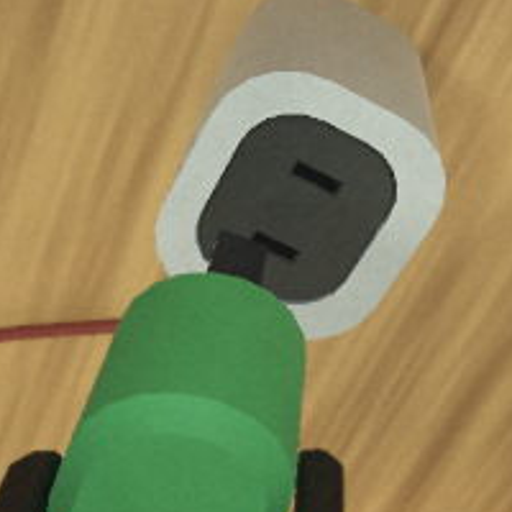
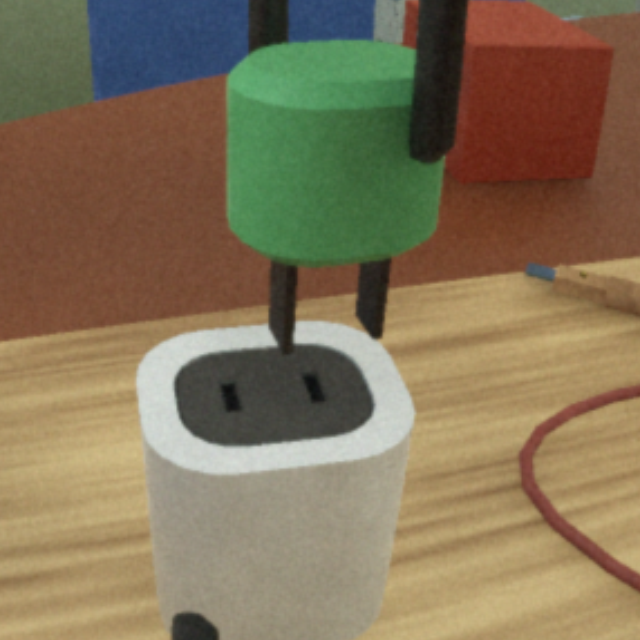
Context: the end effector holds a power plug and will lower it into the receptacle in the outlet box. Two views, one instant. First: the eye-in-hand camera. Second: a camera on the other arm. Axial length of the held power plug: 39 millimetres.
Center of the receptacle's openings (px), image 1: [295, 214]
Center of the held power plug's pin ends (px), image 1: [225, 279]
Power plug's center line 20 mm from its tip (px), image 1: [199, 384]
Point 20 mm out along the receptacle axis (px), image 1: [285, 296]
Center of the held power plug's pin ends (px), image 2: [325, 335]
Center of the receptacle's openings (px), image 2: [273, 391]
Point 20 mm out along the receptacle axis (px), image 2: [276, 275]
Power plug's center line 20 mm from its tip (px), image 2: [334, 203]
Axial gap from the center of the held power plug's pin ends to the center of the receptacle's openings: 13.5 mm
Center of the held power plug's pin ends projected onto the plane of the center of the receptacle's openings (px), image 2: [320, 412]
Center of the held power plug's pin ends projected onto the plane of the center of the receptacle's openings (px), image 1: [238, 226]
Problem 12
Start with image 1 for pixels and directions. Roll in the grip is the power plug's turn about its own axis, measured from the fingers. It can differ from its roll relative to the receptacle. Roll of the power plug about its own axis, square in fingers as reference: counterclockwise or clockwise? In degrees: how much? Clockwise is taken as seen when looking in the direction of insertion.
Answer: 23 degrees clockwise
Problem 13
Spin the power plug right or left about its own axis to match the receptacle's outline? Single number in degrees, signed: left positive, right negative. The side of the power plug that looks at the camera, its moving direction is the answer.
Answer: -6
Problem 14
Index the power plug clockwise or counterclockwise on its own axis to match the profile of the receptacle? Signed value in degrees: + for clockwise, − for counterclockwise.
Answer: 6
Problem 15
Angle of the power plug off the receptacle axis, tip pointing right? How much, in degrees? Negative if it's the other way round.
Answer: 1
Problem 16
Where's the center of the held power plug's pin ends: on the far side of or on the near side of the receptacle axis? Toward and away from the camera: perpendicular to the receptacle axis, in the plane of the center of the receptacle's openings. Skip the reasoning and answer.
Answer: Far side
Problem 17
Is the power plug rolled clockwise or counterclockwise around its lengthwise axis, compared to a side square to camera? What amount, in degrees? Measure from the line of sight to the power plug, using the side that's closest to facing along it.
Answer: 7 degrees clockwise
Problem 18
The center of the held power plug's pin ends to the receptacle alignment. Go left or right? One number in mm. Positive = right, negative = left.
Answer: 7.5
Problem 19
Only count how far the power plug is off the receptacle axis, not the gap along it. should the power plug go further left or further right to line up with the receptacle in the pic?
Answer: further right
